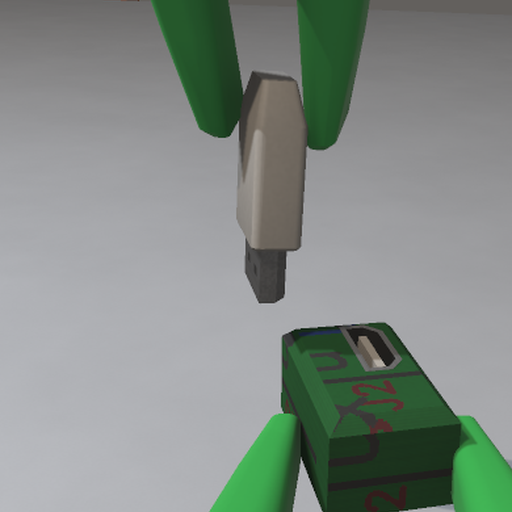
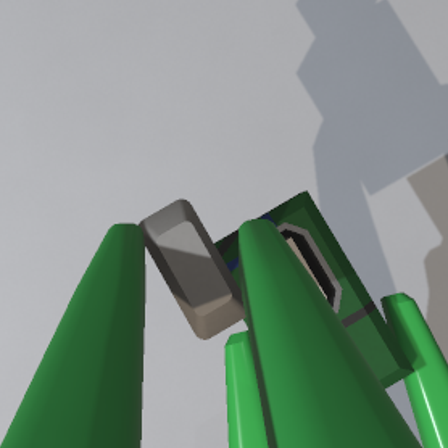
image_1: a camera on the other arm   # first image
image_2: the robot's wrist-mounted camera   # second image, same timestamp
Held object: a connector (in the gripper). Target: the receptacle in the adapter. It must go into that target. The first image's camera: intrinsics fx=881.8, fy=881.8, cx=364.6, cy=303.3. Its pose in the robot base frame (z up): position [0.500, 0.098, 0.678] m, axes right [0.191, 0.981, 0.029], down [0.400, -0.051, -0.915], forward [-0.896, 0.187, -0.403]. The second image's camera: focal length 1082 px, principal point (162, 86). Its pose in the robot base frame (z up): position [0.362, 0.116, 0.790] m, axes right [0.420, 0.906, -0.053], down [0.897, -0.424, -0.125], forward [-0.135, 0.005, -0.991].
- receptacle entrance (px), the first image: (371, 346)
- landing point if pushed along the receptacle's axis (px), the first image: (264, 329)
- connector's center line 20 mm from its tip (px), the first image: (270, 167)
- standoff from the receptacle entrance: 7.5 mm

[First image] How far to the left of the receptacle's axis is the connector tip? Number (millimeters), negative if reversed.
17.7

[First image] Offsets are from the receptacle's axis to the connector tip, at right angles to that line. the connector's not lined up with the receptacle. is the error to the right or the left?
to the left
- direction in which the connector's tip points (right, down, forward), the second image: [0.01, 0.17, 0.98]
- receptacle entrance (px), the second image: (306, 270)
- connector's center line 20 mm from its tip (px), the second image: (192, 269)

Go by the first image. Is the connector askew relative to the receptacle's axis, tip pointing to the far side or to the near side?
near side
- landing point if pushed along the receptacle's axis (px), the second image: (190, 268)
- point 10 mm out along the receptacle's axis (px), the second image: (312, 272)
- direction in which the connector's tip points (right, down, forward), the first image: [-0.08, 0.93, 0.37]
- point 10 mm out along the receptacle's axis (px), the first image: (375, 289)

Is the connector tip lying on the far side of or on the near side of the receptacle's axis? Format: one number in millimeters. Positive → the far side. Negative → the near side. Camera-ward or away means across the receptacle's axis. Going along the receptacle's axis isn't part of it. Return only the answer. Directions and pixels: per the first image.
5.4
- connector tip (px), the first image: (264, 287)

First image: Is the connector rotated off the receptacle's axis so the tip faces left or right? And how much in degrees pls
2 degrees left
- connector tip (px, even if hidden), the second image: (189, 269)

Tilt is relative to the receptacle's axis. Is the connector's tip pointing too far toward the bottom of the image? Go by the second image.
Yes

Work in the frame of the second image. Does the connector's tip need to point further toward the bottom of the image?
No
